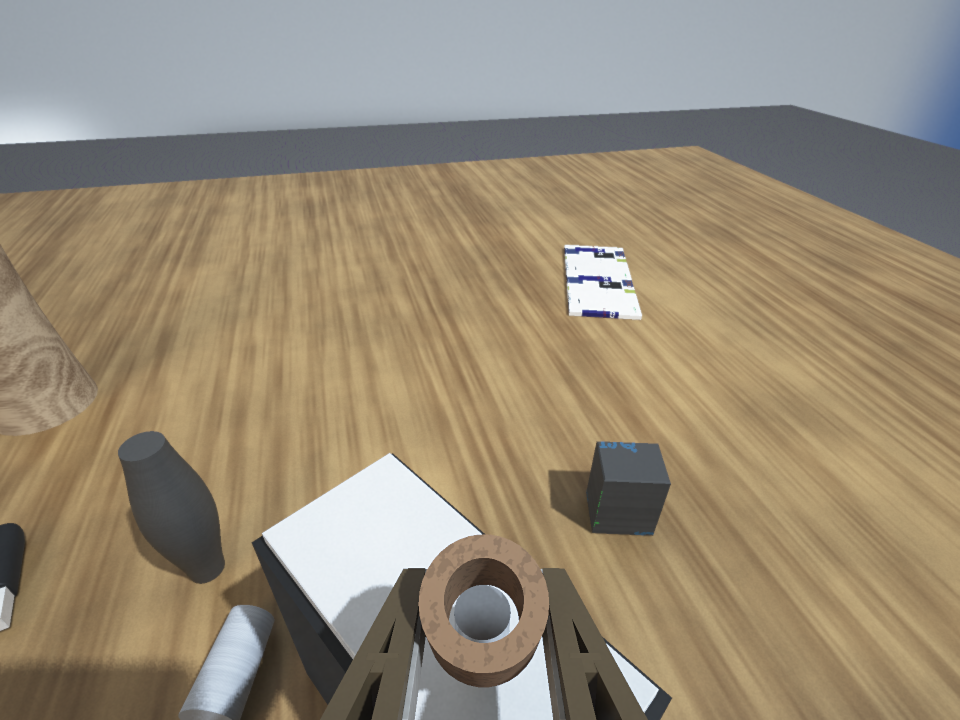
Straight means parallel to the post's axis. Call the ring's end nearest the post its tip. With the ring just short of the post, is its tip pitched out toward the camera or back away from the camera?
Back away from the camera
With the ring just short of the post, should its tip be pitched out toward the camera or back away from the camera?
Out toward the camera
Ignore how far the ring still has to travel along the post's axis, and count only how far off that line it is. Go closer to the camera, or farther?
Farther.
